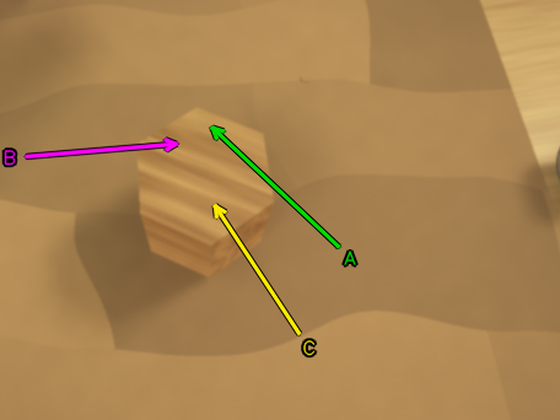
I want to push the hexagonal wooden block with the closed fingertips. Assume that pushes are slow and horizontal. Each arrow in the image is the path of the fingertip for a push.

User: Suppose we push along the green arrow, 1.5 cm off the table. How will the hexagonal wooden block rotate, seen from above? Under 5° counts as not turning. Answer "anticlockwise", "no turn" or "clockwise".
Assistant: anticlockwise
